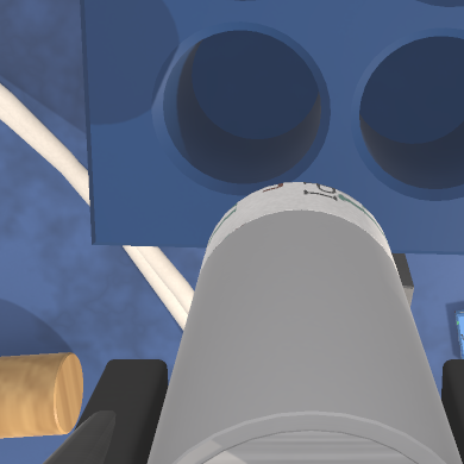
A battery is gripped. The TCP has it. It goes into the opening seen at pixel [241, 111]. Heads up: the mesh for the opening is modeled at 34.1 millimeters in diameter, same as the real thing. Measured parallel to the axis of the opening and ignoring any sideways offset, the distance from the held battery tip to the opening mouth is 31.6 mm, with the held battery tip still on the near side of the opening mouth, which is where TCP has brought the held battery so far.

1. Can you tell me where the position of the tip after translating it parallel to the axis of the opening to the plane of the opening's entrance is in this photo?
(301, 204)

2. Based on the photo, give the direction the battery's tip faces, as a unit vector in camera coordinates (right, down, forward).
[-0.04, -0.22, 0.97]

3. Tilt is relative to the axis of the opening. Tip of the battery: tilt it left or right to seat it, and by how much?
Right by 2.0°

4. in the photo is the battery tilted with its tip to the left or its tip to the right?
left

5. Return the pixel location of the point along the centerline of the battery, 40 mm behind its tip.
(302, 420)

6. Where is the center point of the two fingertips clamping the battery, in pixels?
(305, 397)

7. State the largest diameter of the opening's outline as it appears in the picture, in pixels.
161 px

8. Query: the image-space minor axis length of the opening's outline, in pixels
154 px

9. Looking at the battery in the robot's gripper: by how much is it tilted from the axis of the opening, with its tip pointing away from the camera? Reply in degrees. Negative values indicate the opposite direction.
1.1

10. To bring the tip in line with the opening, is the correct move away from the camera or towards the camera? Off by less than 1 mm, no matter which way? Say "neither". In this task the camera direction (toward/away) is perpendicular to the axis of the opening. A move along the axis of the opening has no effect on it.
Towards

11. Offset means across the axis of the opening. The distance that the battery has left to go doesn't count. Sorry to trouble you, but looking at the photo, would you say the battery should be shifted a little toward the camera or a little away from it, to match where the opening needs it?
toward

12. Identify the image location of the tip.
(298, 270)

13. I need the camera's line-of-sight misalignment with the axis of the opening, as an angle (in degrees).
15.0°

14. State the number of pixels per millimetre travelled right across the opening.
4.7

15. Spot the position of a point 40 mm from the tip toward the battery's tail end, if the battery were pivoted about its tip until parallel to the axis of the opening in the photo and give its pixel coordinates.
(289, 424)

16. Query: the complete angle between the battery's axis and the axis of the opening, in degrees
2.3°
